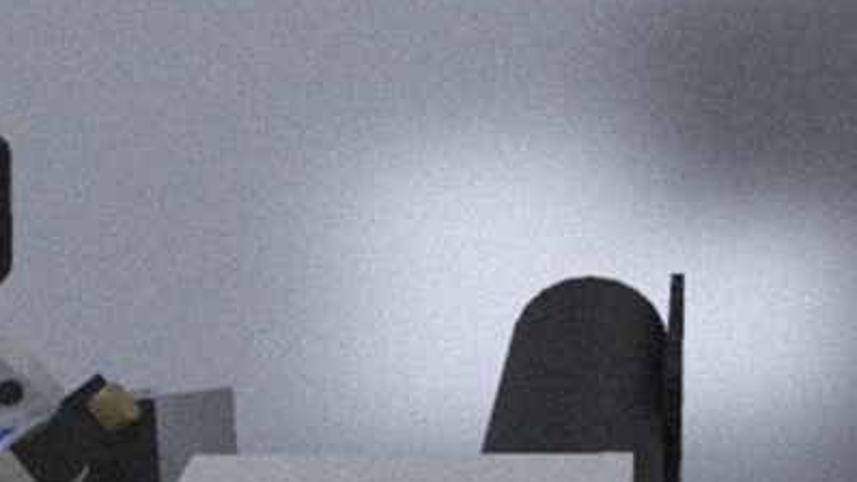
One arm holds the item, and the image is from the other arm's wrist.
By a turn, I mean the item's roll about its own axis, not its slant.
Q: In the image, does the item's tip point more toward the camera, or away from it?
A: Toward

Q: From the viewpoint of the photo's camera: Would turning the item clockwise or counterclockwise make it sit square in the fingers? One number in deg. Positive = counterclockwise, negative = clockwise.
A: -31.5
